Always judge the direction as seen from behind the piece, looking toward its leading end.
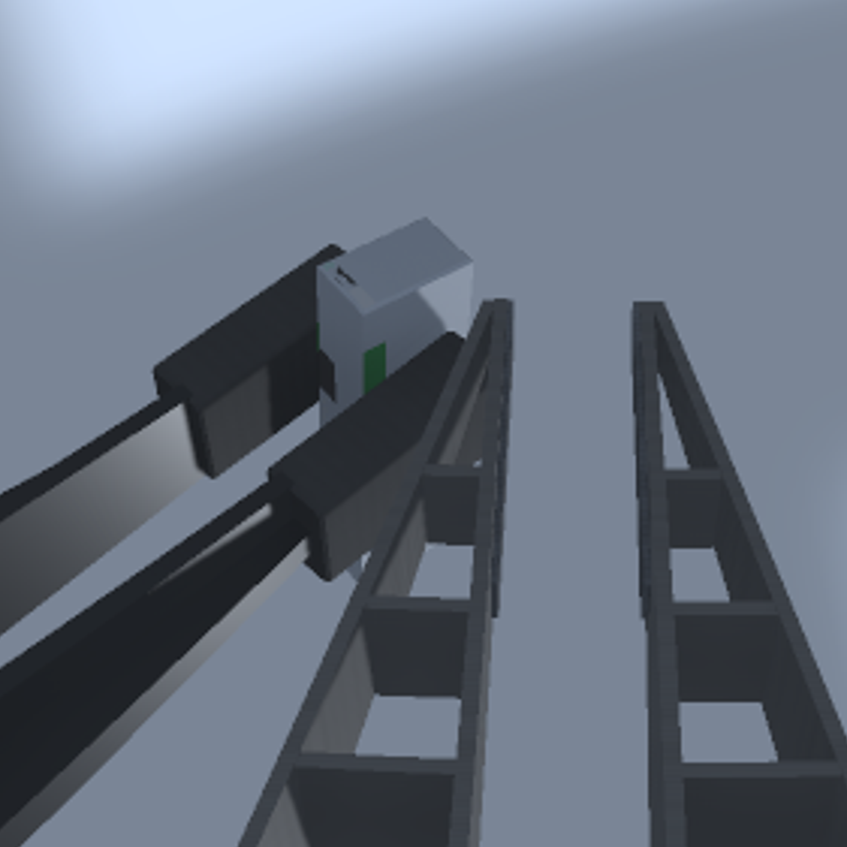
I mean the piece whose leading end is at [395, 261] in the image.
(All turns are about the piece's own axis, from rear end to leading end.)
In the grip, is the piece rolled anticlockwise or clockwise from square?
Anticlockwise

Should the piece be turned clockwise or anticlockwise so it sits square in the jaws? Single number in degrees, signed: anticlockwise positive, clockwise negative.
-9

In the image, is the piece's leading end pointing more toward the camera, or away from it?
Toward
